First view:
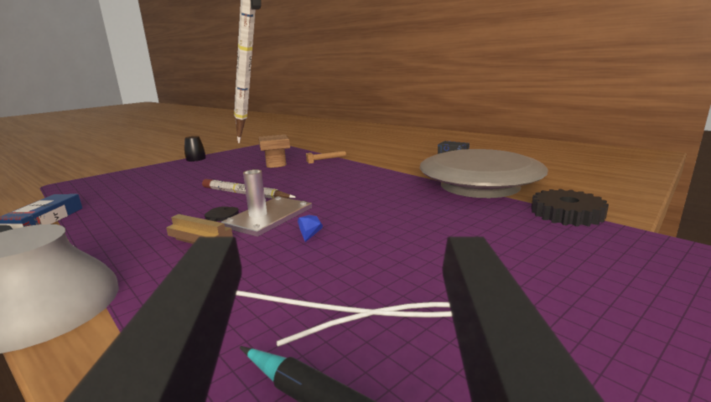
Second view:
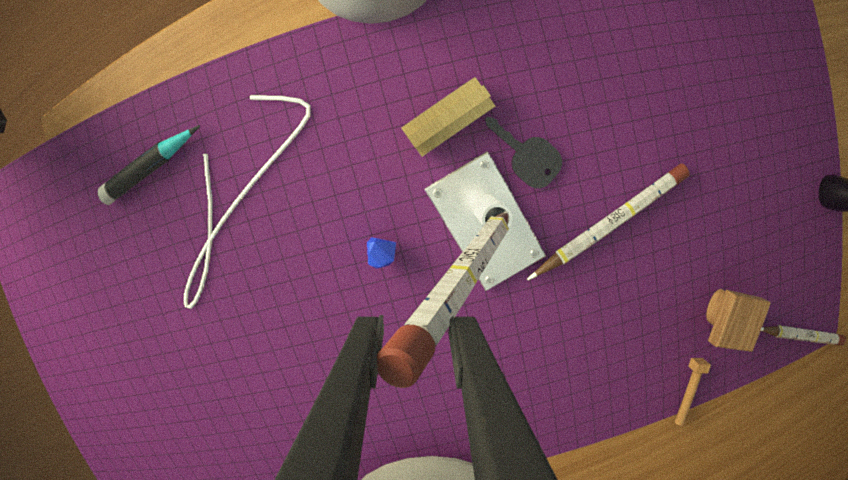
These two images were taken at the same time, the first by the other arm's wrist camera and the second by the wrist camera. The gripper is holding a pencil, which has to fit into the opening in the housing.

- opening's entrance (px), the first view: (252, 172)
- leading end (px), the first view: (238, 142)
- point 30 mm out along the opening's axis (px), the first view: (247, 136)
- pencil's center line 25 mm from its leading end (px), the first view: (240, 114)
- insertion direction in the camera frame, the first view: [0.04, 0.94, 0.35]
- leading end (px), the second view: (507, 212)
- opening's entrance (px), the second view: (497, 219)
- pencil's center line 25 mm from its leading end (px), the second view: (496, 228)
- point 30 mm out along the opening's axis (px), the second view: (508, 231)
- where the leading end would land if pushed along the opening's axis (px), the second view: (497, 203)
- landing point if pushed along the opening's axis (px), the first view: (243, 173)
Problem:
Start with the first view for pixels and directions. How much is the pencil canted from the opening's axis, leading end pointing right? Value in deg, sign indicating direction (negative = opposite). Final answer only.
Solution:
-10
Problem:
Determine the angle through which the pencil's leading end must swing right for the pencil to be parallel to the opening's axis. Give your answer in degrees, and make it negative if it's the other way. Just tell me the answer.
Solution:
+10
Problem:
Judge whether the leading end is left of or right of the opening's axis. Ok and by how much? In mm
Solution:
7.6 mm left
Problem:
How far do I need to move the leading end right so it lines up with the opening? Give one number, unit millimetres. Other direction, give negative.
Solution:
+7.6
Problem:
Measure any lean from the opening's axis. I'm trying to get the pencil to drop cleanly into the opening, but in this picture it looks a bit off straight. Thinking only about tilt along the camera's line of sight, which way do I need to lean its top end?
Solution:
Away from the camera
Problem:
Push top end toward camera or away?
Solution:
away
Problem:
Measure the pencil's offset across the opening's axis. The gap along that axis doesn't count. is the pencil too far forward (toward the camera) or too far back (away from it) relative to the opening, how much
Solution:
too far forward, 1.6 mm
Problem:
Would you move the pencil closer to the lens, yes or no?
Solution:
No
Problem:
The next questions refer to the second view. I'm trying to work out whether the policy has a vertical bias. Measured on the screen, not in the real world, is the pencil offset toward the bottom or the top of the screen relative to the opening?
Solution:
Top
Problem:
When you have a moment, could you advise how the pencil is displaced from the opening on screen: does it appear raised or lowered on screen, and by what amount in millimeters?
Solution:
Raised, 7.8 mm
